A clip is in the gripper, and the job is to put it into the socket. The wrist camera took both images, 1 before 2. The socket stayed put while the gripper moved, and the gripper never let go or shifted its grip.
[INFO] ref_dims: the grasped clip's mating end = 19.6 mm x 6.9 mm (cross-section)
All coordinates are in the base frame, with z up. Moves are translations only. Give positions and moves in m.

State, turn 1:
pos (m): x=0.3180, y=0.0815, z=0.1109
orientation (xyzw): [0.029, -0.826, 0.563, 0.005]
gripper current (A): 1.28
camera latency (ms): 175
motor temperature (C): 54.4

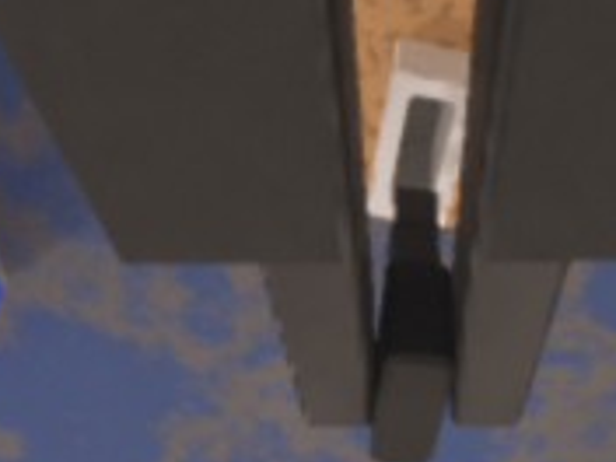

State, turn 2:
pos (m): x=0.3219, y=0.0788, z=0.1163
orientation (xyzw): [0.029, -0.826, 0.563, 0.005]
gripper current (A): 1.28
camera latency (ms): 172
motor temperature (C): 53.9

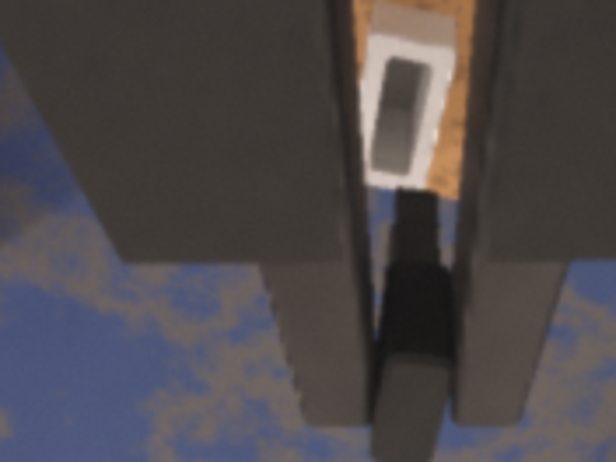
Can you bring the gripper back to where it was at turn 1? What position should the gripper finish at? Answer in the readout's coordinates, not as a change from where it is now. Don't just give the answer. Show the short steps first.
Now at x=0.3219, y=0.0788, z=0.1163
Move by x=-0.0039, y=0.0027, z=-0.0054
x: 0.3219 - 0.0039 = 0.3180
y: 0.0788 + 0.0027 = 0.0815
z: 0.1163 - 0.0054 = 0.1109
Answer: x=0.3180, y=0.0815, z=0.1109
